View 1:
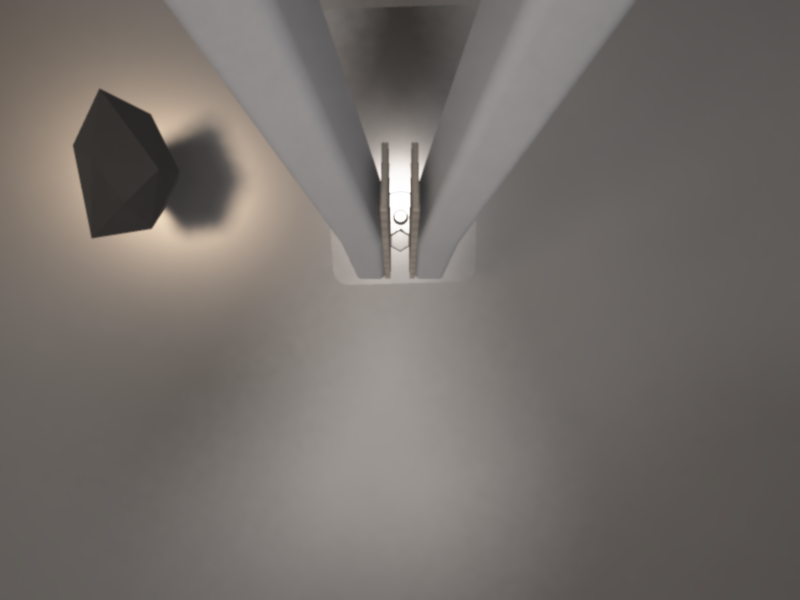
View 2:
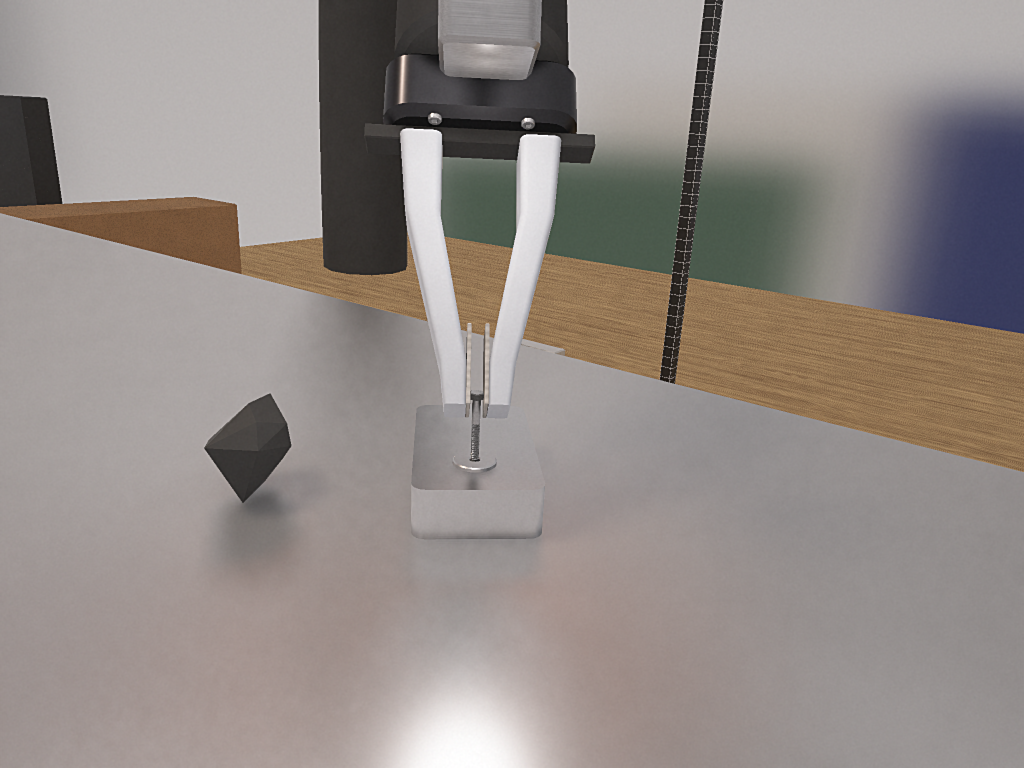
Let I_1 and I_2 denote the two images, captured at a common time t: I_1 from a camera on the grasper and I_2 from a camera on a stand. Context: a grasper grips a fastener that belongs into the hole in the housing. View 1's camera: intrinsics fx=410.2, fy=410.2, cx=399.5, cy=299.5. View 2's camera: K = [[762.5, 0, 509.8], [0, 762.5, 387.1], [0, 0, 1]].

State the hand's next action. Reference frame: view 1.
Move the fastener 5 mm up in the image. Then push it straight in.
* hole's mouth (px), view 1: (400, 217)
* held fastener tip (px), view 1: (399, 233)
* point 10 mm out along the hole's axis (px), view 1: (400, 218)
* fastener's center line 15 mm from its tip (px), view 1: (399, 237)
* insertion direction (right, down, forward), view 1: [0.00, -0.23, 0.97]
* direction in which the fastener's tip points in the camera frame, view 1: [0.00, -0.23, 0.97]
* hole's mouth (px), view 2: (474, 458)
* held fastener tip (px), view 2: (474, 458)
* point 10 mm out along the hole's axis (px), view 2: (475, 432)
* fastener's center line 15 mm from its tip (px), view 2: (476, 417)
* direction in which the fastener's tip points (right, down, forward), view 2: [-0.05, 0.94, 0.33]
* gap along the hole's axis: 2 mm
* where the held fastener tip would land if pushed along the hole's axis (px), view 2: (474, 464)
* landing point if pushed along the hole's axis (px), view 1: (399, 232)
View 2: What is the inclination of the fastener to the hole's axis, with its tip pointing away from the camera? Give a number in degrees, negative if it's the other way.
0
